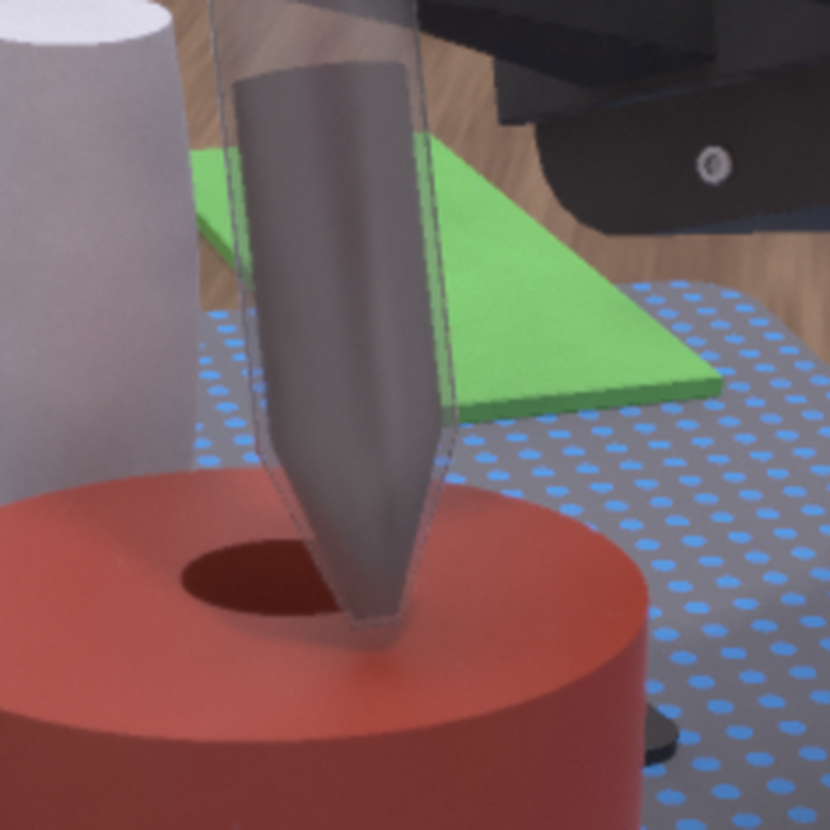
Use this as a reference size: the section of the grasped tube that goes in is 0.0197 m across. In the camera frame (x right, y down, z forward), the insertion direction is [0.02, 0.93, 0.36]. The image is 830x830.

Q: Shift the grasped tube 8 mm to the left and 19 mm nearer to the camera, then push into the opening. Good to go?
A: Not yet. That move goes the wrong way. Tilt the grasped tube's back end 6 degrees to the right and 18 degrees nearer to the camera, pivoting on its tip. Shift the grasped tube 8 mm to the left and 19 mm further from the camera. Then slide it straight in.
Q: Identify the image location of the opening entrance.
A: (292, 576)
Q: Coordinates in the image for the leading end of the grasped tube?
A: (376, 625)
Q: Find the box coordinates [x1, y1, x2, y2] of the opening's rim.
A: [180, 538, 404, 616]
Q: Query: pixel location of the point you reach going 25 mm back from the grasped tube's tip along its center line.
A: (349, 365)
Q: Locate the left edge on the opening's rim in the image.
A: (179, 576)
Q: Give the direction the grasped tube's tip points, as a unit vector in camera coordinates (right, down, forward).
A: [0.11, 0.99, 0.05]
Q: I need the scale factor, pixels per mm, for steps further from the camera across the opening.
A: 3.4
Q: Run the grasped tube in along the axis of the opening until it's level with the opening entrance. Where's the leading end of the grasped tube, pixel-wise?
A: (376, 645)
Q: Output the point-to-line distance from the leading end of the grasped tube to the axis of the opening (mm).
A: 21
